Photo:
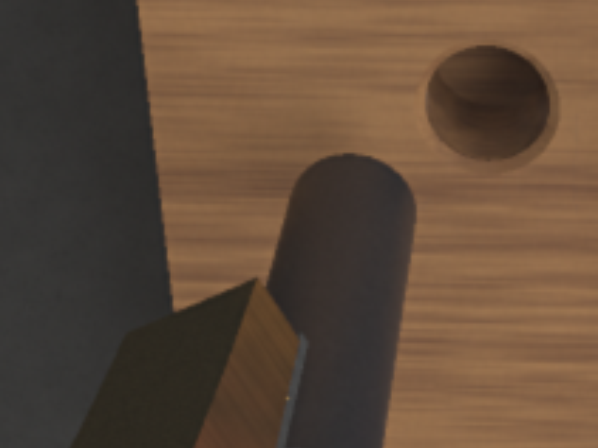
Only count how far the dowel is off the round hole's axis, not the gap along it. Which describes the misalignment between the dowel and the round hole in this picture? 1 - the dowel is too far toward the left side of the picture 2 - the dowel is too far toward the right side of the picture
1
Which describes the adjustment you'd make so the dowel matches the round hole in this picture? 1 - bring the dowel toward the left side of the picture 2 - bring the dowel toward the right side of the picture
2
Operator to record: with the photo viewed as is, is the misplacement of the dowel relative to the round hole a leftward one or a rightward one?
Leftward
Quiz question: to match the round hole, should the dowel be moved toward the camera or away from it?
Toward it
